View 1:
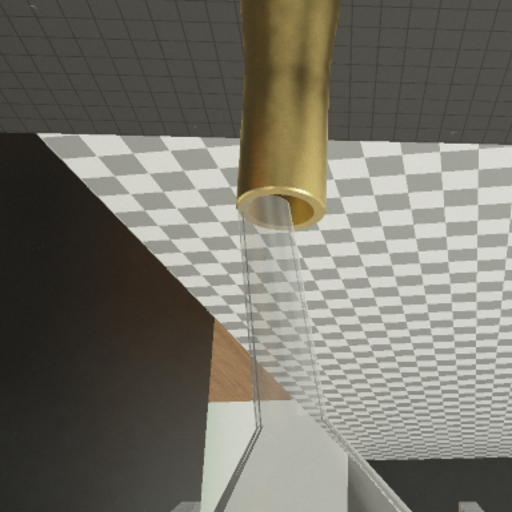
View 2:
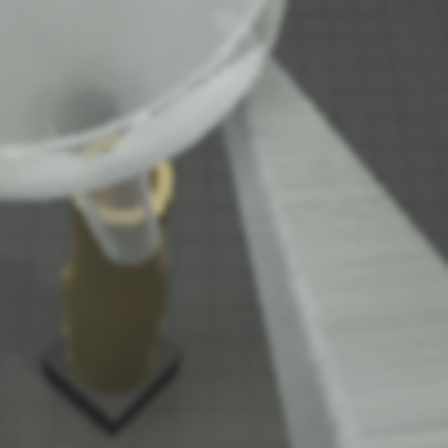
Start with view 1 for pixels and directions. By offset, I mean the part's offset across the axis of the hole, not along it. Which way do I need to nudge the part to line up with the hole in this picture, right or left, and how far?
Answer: Right, 3.7 mm
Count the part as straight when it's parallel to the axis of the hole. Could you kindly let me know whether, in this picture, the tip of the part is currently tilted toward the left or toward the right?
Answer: The tip is tilted toward the left.
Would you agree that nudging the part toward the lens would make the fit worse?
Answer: Yes
